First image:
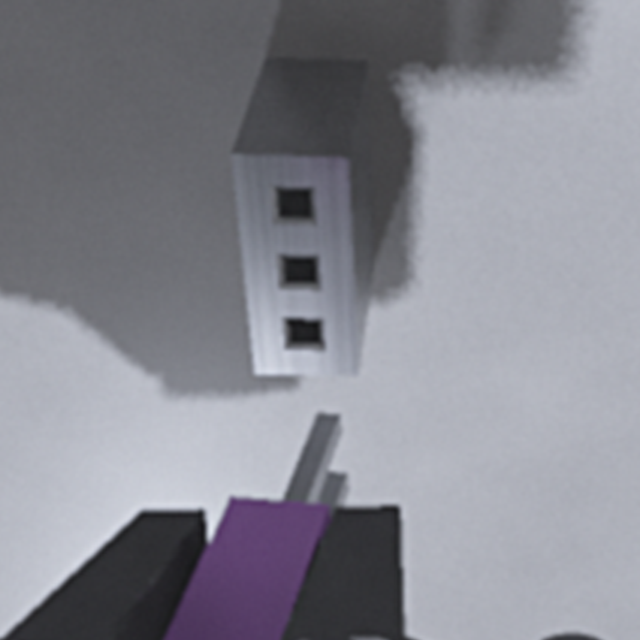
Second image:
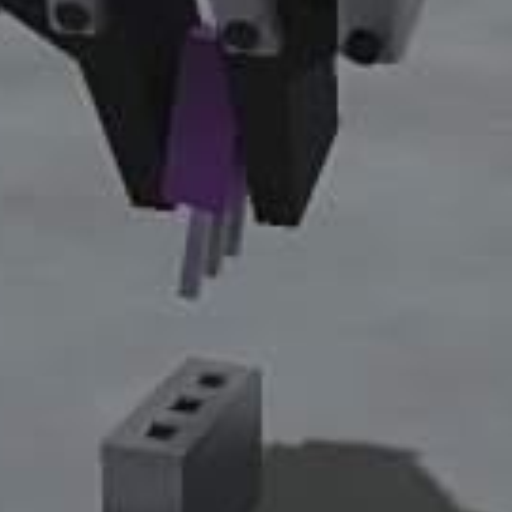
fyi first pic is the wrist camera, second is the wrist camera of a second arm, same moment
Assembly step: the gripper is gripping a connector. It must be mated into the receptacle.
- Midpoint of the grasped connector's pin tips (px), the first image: x=337, y=480
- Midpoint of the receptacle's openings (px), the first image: x=298, y=272
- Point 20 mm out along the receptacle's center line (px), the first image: x=270, y=399
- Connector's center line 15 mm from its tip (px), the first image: x=297, y=590
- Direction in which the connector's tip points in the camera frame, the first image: [0.12, -0.59, 0.80]
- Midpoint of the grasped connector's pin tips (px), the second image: x=210, y=273
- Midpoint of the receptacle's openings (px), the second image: x=185, y=404
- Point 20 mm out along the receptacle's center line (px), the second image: x=184, y=270
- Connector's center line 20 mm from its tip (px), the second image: x=229, y=147
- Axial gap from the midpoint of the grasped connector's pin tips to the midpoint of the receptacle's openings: 11.6 mm
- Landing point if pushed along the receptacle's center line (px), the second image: x=210, y=345
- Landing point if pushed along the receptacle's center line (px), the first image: x=348, y=407
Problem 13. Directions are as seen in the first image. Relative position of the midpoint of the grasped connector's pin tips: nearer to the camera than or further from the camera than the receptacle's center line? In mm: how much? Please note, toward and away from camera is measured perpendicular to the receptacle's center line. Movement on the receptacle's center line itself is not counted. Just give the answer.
Further, 17.0 mm
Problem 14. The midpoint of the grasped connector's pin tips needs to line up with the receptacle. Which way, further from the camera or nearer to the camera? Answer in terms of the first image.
Nearer
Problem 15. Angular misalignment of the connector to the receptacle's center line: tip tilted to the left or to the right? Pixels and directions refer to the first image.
Right
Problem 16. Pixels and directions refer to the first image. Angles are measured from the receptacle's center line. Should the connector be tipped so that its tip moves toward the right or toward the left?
Its tip should move toward the left.
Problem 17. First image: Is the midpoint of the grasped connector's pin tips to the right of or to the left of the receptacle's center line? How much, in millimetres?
Right, 7.7 mm
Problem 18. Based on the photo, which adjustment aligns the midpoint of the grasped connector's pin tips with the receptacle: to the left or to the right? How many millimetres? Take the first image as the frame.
Left, 7.7 mm
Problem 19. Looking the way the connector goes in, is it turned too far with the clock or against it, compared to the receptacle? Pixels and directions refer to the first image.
Against it
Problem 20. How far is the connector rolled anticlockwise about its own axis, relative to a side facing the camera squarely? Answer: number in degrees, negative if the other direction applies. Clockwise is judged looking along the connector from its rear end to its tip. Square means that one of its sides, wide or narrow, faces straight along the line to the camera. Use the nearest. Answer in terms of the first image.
20
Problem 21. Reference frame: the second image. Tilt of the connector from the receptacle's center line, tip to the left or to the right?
Left
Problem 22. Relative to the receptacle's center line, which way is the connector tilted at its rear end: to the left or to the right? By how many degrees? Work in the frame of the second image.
Right, 8 deg
